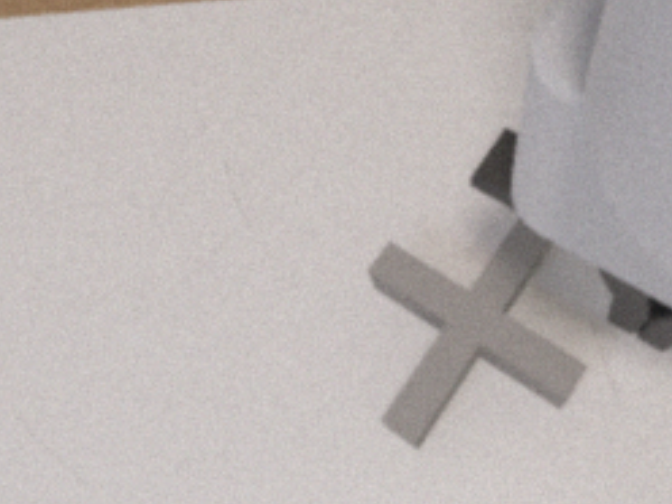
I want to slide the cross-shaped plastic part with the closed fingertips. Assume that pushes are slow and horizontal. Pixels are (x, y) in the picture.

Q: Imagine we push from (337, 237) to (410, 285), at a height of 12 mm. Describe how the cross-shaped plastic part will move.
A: It slides along with almost no turn.
